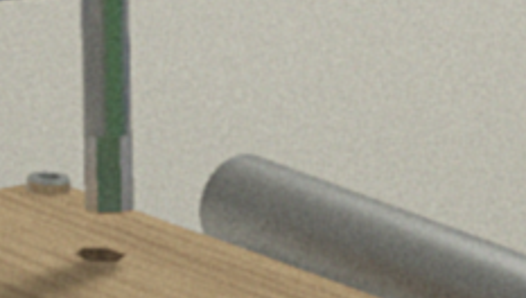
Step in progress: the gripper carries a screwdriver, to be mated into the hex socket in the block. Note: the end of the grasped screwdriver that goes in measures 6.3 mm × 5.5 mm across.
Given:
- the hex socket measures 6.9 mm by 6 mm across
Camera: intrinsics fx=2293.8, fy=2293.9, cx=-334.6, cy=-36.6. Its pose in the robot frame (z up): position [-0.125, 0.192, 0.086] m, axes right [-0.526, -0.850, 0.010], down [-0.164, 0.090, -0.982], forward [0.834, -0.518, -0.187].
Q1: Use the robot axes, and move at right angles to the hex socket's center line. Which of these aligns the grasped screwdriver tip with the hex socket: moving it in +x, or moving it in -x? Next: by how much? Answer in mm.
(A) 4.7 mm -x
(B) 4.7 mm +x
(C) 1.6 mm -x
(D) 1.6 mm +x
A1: D
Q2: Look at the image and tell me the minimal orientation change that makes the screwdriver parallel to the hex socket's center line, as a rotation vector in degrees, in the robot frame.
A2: [-4, -10, 0]
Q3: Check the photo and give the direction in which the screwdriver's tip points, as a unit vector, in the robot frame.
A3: [-0.18, 0.07, -0.98]
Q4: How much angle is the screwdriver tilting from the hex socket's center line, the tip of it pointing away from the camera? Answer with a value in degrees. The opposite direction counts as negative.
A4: -10
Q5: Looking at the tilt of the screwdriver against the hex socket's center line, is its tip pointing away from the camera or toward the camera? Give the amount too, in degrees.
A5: toward, 10°
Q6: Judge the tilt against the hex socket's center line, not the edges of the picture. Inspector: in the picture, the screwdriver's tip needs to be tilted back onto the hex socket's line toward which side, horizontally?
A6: Left
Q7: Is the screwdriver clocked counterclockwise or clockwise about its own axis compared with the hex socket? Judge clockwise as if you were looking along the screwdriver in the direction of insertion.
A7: clockwise
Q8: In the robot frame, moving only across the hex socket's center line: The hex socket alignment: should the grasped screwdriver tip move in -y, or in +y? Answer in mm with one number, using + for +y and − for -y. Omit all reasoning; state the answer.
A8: -0.2
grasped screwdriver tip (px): [109, 212]
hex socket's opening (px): [100, 254]
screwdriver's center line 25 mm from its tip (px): [105, 18]
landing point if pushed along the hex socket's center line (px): [107, 258]
